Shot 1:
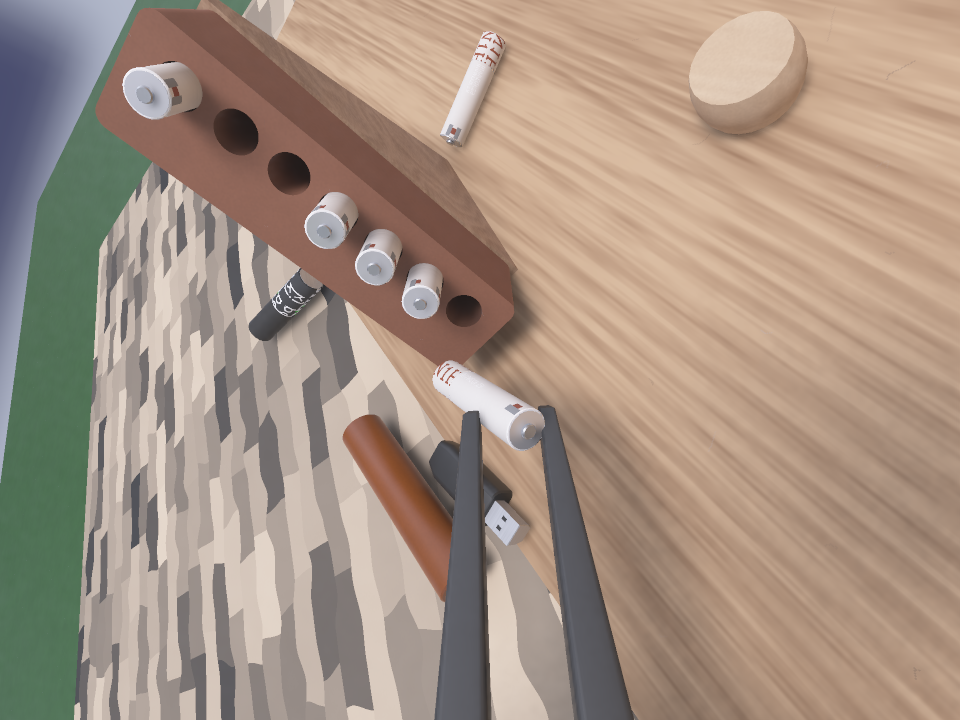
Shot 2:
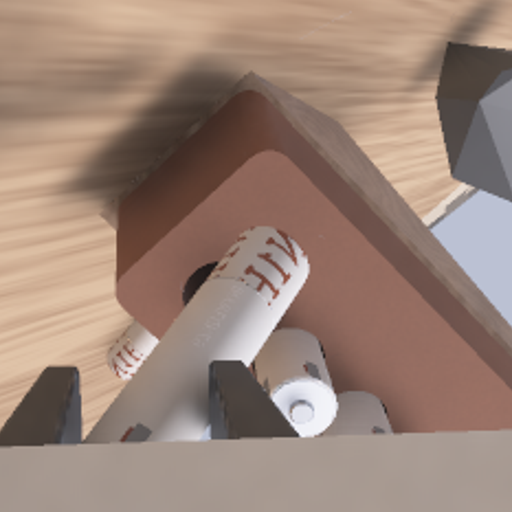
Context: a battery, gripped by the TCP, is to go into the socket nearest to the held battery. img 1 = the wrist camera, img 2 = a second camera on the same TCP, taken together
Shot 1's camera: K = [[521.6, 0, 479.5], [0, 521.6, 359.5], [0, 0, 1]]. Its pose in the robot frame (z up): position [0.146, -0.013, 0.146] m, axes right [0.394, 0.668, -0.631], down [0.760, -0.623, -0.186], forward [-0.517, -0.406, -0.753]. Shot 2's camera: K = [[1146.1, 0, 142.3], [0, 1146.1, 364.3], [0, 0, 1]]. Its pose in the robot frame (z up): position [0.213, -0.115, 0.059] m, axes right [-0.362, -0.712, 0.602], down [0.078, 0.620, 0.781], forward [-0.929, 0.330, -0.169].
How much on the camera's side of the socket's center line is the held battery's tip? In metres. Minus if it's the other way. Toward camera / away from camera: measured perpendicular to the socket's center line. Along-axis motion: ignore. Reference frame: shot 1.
-0.014
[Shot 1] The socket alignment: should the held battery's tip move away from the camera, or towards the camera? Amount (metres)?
0.014 m towards
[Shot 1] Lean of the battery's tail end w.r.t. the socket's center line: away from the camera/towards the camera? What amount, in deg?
19.2° towards
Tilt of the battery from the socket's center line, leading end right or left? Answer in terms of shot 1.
left
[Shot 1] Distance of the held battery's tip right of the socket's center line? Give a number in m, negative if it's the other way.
-0.003
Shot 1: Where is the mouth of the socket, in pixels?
(463, 311)
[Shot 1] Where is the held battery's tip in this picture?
(448, 377)
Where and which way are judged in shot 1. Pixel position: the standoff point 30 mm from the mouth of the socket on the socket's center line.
(461, 364)
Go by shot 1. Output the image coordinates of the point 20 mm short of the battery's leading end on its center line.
(478, 397)
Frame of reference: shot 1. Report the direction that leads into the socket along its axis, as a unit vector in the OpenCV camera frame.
[0.00, -0.55, 0.84]
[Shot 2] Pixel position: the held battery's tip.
(272, 258)
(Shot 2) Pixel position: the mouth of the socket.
(220, 296)
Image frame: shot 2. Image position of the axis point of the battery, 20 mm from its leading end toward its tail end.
(207, 349)
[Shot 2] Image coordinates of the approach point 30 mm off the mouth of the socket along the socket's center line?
(236, 396)
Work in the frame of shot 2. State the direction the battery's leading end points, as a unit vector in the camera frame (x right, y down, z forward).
[0.47, -0.61, 0.64]
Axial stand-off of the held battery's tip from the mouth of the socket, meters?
0.017 m
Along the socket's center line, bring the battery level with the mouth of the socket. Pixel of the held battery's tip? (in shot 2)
(259, 213)
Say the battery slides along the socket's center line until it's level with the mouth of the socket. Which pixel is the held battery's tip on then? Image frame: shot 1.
(450, 348)
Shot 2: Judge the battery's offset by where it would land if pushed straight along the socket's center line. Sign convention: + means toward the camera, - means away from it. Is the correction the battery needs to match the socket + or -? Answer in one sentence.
The correction is -.
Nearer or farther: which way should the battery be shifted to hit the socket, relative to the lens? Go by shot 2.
Farther
